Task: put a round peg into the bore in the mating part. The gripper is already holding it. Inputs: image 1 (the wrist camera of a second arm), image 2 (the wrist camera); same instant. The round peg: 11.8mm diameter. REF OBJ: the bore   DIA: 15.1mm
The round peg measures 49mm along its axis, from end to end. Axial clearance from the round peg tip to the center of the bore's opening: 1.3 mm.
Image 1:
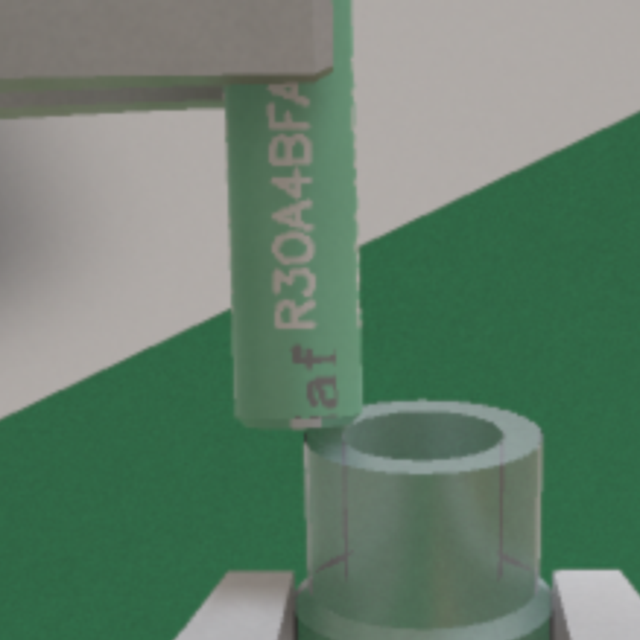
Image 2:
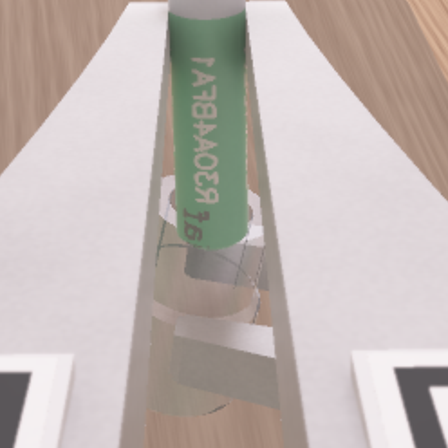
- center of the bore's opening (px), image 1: [423, 434]
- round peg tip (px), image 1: [299, 424]
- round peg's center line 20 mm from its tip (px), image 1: [292, 207]
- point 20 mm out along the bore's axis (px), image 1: [422, 222]
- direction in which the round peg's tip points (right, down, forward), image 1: [0.02, 0.99, 0.11]
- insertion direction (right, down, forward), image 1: [0.01, 0.94, 0.34]
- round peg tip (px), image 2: [212, 233]
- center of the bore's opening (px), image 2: [211, 205]
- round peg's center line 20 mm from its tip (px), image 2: [209, 122]
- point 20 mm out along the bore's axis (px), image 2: [235, 102]
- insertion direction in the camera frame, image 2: [-0.21, 0.94, 0.28]
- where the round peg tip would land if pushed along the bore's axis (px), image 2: [211, 240]
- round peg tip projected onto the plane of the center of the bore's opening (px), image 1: [299, 437]
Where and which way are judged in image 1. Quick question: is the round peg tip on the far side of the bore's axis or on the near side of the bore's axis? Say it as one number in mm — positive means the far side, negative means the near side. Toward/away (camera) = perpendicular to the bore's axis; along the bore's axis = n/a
0
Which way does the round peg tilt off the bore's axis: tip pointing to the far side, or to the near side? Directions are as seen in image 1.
near side
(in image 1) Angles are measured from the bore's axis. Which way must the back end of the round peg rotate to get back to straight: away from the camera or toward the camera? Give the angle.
Toward the camera, 13.4°
